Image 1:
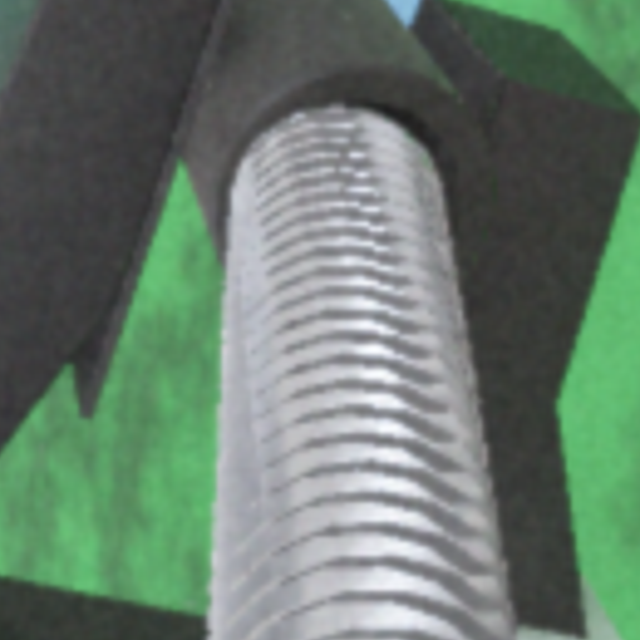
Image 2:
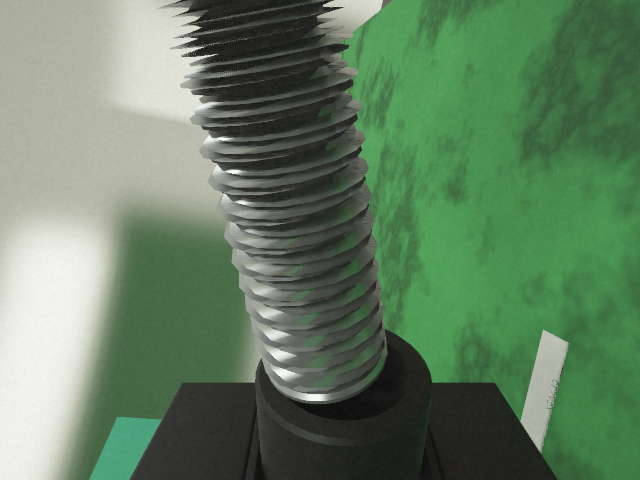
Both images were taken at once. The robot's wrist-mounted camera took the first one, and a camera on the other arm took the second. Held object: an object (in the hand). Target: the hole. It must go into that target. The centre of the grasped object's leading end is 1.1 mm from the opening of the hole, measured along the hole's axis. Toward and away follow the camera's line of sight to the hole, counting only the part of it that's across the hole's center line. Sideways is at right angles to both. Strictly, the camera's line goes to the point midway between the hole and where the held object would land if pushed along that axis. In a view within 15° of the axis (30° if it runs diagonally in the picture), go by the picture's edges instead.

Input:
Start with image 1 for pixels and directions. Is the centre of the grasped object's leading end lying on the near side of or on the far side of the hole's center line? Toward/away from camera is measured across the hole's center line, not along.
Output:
Near side
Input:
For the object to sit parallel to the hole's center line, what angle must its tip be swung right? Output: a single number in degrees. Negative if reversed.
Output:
-9
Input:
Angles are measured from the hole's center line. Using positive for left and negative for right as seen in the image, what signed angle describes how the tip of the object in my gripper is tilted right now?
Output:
-9°
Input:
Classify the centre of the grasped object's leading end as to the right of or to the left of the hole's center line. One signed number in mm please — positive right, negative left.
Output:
-0.9
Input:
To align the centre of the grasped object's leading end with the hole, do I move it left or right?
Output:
Right
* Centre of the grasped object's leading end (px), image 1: (335, 199)
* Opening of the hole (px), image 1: (355, 205)
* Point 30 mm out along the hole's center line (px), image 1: (491, 458)
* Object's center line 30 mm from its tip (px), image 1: (352, 469)
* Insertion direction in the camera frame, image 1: [-0.18, -0.39, 0.90]
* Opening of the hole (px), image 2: (343, 368)
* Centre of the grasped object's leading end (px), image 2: (326, 357)
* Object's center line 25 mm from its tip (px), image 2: (272, 90)
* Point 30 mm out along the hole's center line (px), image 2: (352, 21)
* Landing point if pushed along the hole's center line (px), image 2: (326, 366)
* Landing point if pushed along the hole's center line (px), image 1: (331, 192)
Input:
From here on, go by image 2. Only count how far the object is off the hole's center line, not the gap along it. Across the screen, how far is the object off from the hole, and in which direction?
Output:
1.6 mm to the left
